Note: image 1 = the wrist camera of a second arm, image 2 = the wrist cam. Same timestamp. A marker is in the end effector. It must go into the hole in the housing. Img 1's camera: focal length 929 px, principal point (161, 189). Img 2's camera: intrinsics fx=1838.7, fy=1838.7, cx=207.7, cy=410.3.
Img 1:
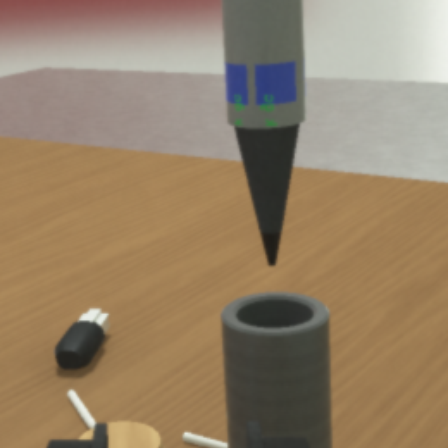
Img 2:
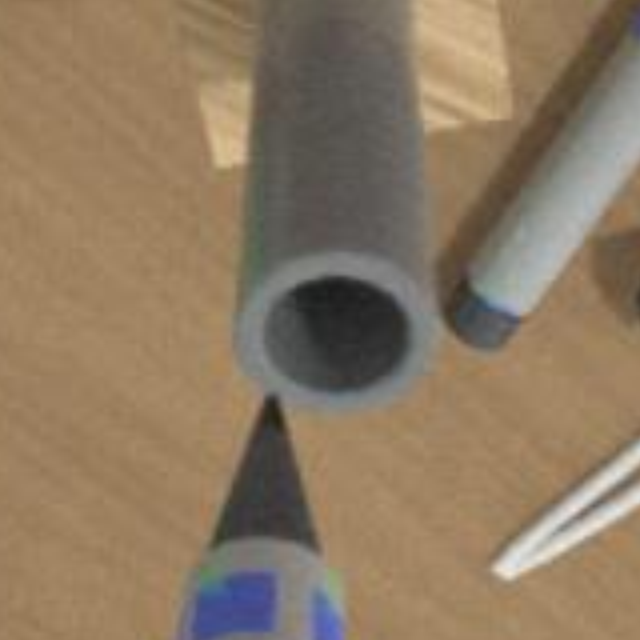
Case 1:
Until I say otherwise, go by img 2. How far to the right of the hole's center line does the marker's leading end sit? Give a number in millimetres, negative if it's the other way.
-5.2
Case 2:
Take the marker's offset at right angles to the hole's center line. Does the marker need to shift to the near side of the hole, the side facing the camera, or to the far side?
far
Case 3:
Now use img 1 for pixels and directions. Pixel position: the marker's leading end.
(272, 265)
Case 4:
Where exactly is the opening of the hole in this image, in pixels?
(274, 311)
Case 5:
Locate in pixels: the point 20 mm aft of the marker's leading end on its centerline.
(267, 138)
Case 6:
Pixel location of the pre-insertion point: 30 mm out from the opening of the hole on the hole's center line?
(267, 130)
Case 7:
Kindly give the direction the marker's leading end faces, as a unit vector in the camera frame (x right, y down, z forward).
[0.07, 0.96, 0.26]
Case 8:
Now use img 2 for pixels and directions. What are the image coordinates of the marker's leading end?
(271, 398)
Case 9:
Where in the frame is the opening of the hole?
(335, 340)
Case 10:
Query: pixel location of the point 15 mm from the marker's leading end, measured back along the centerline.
(266, 523)
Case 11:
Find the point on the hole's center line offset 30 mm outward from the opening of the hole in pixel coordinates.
(334, 586)
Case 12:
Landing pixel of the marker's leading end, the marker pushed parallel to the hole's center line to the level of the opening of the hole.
(274, 326)
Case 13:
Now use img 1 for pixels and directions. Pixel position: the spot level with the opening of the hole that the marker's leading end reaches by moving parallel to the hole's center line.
(274, 324)
